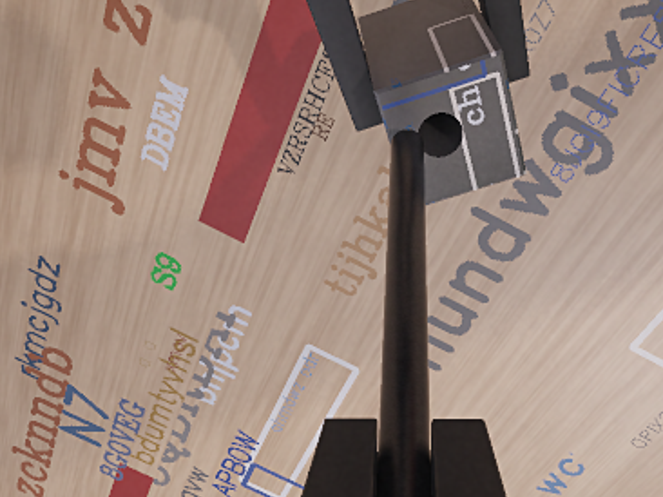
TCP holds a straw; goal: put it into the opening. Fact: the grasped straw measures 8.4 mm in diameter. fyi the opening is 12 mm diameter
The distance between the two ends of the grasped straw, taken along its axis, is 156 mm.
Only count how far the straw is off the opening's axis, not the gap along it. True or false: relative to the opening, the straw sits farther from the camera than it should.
False
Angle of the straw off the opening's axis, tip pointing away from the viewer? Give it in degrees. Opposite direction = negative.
0
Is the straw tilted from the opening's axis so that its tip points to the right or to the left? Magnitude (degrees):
7° right
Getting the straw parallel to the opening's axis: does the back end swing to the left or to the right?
Right
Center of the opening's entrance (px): (440,135)
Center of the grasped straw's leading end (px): (407,145)
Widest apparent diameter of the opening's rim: 47 px
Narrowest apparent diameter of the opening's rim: 43 px
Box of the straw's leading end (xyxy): [390, 129, 423, 160]
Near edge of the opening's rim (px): (434,114)
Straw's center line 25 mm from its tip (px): (406,192)
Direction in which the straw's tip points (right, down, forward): [0.02, -0.67, 0.74]
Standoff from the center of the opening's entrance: 7.3 mm
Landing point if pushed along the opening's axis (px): (404,133)
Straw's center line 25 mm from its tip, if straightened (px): (418,188)
